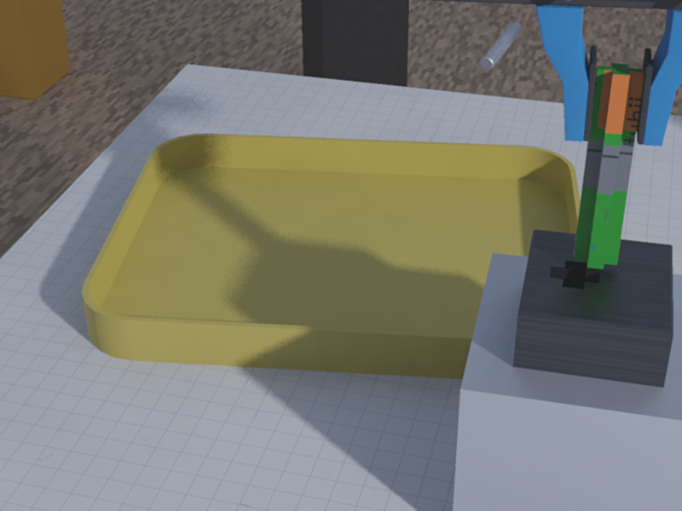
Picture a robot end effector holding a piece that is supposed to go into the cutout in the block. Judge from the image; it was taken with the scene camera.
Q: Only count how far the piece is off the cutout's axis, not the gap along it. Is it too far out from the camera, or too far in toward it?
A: Too far out from the camera, 6.3 mm.
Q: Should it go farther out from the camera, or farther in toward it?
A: Farther in toward the camera, 6.3 mm.
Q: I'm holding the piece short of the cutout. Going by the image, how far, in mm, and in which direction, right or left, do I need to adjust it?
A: 5.8 mm, left
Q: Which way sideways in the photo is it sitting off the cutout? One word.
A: right
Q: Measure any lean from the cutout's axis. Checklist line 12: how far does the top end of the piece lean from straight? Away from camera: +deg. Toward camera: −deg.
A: 9°
